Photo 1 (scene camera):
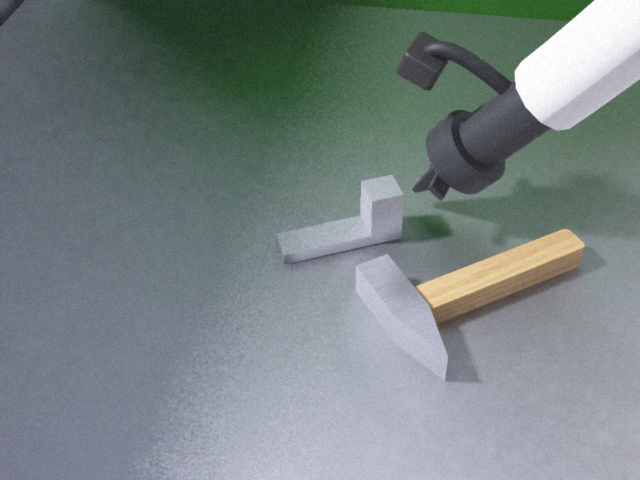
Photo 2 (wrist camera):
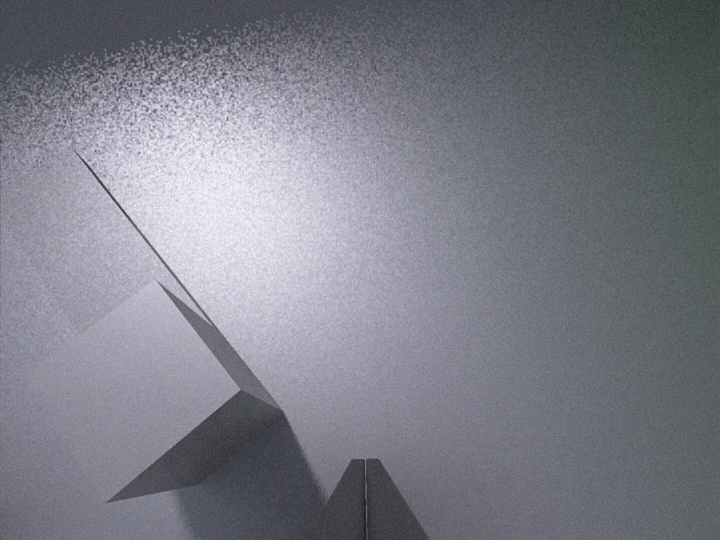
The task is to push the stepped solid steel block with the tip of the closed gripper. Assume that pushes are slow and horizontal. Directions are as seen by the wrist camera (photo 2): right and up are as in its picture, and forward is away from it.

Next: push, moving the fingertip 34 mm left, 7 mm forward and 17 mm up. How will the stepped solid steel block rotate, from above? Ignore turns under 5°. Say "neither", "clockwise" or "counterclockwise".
neither

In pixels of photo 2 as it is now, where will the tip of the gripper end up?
(232, 389)
